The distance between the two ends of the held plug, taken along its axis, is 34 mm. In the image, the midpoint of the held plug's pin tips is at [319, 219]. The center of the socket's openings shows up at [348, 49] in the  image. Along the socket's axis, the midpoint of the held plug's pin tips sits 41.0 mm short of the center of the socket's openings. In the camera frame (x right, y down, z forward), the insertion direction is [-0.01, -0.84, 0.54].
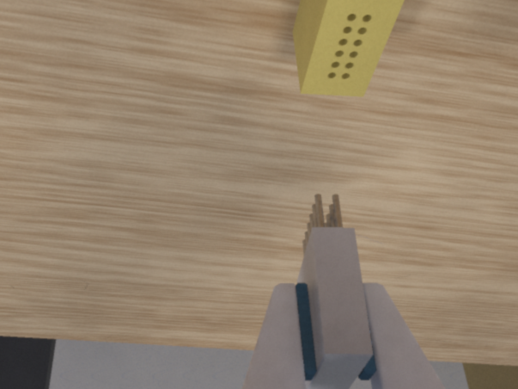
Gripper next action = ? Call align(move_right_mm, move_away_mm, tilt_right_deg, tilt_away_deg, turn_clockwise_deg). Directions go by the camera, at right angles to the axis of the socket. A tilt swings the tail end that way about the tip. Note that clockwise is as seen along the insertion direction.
align(12.4, -7.5, 1, 1, 4)

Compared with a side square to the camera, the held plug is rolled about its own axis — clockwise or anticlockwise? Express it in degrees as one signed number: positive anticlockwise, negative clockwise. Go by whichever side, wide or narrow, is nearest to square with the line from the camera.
-12.6

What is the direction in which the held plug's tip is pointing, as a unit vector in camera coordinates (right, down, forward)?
[0.01, -0.83, 0.56]

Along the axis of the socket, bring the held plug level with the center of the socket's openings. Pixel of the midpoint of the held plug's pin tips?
[301, 82]
